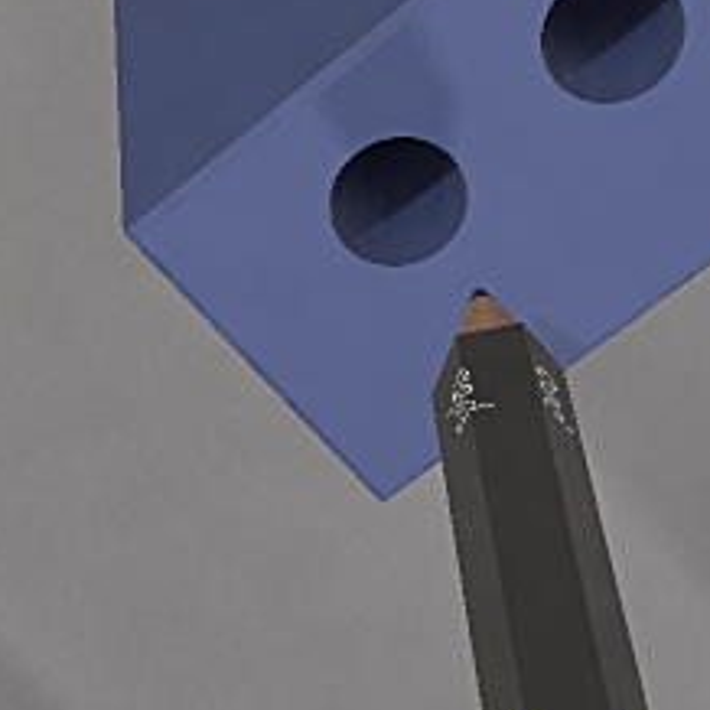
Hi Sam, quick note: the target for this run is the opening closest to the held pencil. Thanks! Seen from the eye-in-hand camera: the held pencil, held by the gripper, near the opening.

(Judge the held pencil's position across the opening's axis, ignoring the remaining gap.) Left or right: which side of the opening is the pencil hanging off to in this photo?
right
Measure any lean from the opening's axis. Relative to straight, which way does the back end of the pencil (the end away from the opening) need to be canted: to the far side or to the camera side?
Far side
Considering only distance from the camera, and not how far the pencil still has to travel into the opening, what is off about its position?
It is too far from the camera
